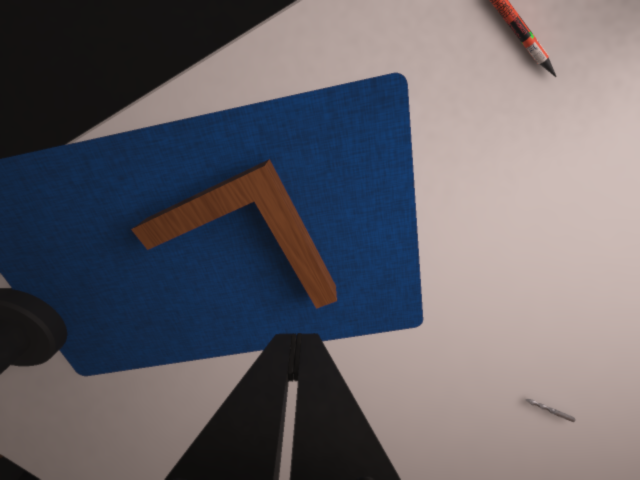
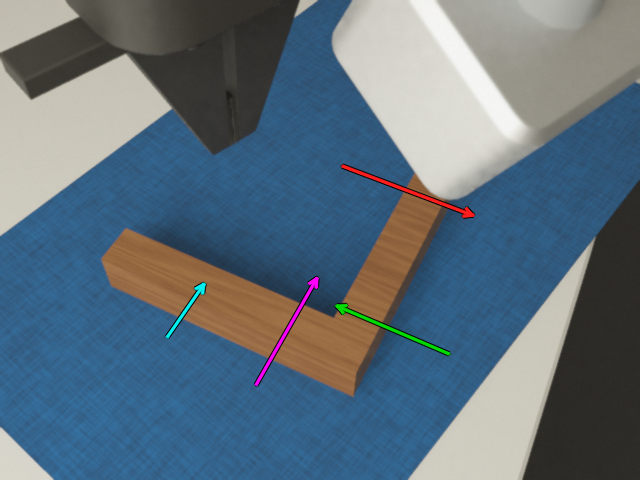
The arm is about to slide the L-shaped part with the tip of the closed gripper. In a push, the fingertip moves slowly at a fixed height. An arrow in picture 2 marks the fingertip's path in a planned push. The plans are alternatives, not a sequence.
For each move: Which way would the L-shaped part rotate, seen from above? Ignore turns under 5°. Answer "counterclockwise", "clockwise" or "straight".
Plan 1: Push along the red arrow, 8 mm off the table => clockwise
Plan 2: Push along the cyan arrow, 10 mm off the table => clockwise
